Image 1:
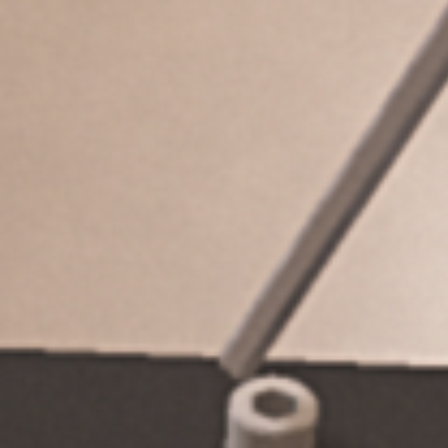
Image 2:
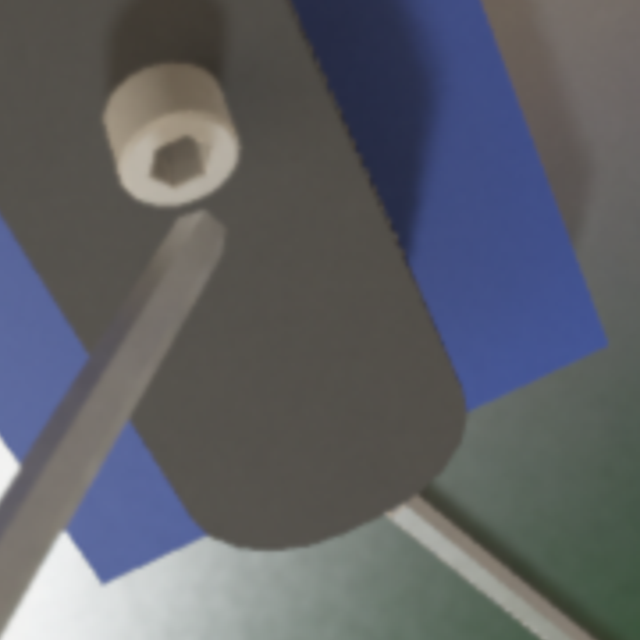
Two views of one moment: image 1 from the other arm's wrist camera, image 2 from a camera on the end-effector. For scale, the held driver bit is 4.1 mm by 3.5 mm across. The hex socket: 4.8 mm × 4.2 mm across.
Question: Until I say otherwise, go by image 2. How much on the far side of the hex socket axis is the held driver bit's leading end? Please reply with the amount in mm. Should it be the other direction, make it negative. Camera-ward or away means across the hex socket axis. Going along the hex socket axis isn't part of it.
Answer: +4.4

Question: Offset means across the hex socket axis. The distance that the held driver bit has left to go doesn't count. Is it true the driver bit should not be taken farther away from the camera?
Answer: Yes

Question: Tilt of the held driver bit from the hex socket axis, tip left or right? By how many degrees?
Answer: 19° right

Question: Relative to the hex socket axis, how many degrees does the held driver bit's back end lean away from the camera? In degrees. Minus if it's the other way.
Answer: -29

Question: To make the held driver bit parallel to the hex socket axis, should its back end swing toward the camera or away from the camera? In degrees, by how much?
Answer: 29° away
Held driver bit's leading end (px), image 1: (232, 370)
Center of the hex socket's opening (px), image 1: (273, 403)
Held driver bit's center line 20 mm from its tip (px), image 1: (347, 195)
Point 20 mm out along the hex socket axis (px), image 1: (289, 232)
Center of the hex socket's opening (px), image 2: (181, 162)
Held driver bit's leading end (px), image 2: (201, 235)
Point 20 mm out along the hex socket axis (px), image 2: (247, 366)
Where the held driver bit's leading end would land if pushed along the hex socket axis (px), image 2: (191, 204)
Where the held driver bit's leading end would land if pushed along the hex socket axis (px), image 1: (230, 396)
